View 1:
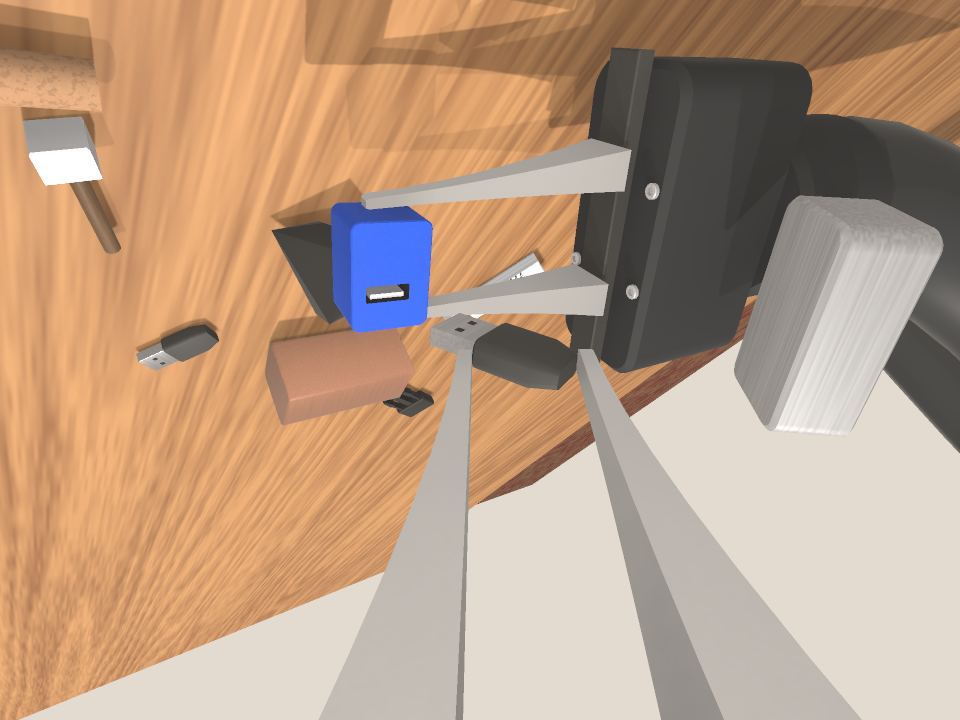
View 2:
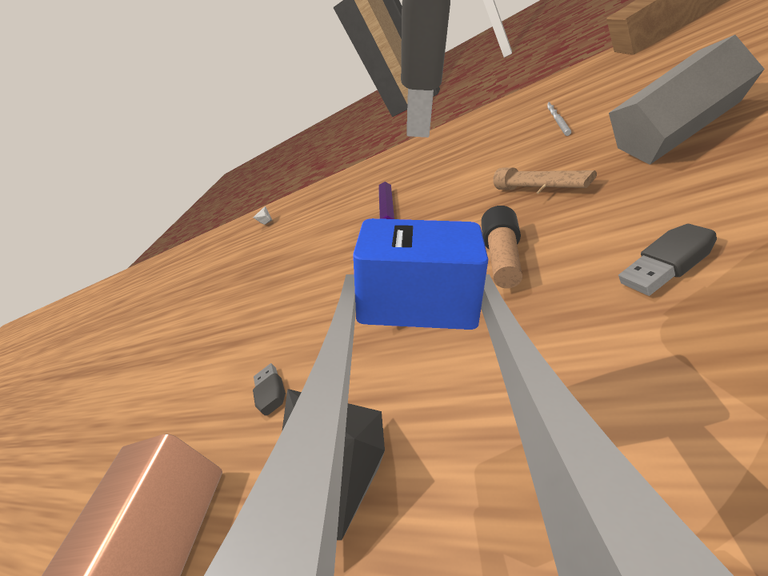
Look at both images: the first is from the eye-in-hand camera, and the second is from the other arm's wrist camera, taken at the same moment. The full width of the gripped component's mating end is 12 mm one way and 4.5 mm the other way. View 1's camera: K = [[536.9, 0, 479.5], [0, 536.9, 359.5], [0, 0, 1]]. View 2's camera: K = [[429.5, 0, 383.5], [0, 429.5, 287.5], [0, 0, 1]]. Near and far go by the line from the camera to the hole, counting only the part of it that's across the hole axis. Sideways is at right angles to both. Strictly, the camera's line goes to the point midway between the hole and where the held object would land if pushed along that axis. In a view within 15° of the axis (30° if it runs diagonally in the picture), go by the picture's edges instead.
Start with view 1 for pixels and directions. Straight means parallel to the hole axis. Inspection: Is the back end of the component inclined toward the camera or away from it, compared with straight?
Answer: The back end is inclined 20° away from the camera.
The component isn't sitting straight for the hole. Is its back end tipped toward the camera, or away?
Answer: Away
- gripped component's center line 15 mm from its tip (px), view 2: (424,46)
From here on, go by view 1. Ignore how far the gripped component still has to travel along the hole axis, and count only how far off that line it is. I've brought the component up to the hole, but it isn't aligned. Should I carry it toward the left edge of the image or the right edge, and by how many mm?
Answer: The left edge, 4.5 mm
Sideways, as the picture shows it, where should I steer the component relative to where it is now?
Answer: Further left
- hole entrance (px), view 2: (402,235)
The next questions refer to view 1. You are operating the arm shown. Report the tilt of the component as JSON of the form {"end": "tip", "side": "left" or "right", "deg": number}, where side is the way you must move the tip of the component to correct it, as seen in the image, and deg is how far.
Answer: {"end": "tip", "side": "right", "deg": 23}
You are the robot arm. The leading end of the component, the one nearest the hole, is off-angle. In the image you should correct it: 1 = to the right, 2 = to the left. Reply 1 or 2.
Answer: 1
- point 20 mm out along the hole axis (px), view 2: (404,154)
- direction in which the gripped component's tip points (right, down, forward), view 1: [-0.85, -0.32, 0.42]
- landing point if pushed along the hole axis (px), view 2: (414,242)
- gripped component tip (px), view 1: (444,328)
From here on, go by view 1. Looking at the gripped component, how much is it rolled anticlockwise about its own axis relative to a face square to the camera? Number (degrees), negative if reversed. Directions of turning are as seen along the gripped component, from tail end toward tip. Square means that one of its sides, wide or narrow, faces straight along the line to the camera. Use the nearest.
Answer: 28
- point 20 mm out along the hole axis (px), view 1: (416,325)
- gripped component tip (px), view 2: (419,116)
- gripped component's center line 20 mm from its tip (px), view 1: (520,355)
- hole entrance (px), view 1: (388,293)
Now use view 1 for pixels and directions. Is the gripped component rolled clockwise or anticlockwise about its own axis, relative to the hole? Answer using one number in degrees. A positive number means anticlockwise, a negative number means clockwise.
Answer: -2
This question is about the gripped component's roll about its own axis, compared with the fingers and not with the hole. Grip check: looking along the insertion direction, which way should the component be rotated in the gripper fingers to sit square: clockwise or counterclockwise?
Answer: Counterclockwise
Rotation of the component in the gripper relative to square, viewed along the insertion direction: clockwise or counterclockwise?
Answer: Clockwise
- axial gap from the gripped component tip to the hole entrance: 28.9 mm
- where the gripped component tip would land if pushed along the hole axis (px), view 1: (400,282)
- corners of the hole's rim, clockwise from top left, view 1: (366,287), (409,283), (408,299), (366,303)
